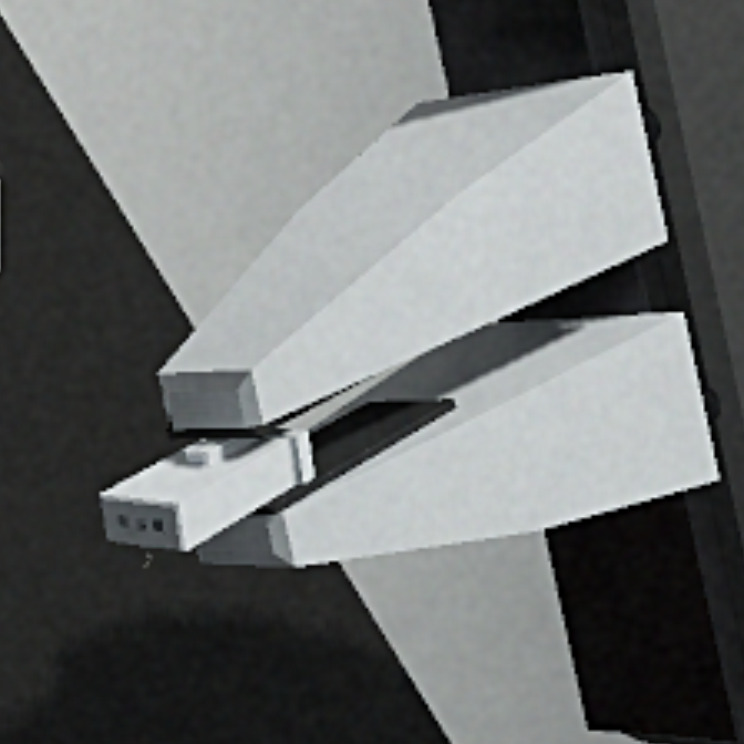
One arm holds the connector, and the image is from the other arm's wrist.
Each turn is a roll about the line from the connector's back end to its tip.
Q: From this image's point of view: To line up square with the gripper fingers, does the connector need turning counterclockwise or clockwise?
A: Counterclockwise
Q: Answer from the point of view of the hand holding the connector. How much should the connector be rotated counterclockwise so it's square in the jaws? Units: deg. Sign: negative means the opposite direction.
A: -6
